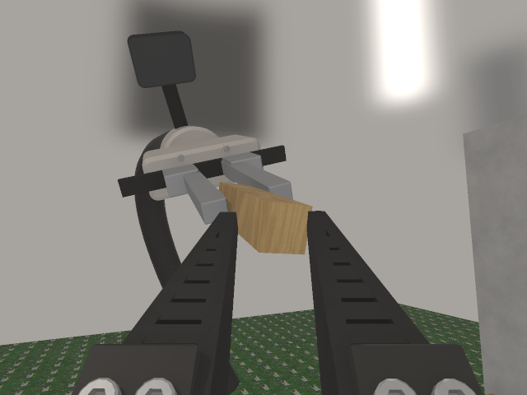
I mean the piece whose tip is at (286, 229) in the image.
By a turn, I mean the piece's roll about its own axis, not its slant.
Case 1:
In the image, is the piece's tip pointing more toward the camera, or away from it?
Toward
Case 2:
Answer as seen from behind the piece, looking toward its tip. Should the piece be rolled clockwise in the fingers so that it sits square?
Yes
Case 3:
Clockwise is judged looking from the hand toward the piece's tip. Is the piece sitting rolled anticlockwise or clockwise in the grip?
Anticlockwise
